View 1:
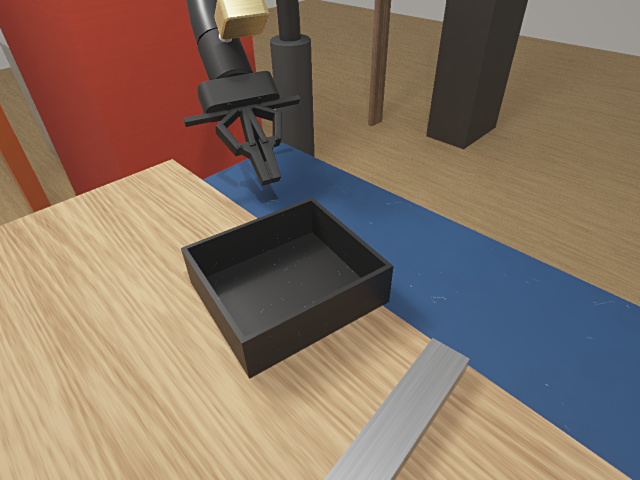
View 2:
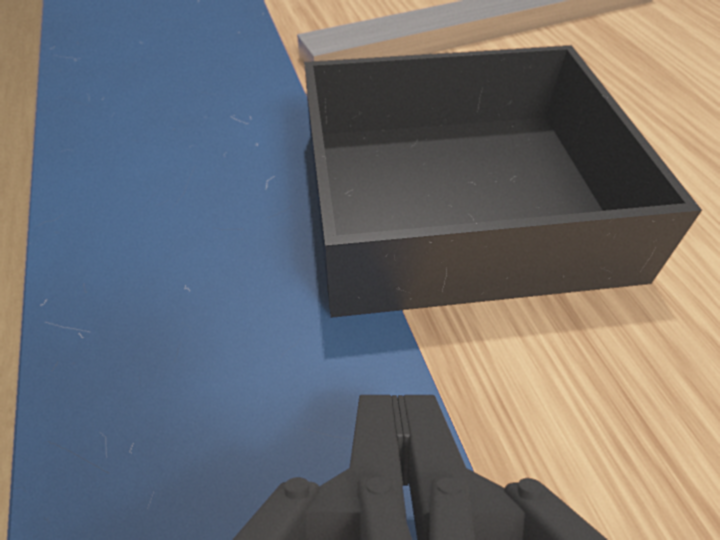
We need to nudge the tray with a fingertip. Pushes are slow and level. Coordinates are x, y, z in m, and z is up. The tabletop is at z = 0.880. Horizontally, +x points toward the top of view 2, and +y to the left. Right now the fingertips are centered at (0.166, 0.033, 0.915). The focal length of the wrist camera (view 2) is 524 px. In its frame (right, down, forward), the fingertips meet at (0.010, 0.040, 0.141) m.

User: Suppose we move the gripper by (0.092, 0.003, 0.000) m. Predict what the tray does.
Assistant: It slides, and turns clockwise by about 15° (seen from above).

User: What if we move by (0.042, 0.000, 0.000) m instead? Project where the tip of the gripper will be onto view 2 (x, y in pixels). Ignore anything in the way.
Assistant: (389, 292)

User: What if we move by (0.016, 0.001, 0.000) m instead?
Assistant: (389, 364)
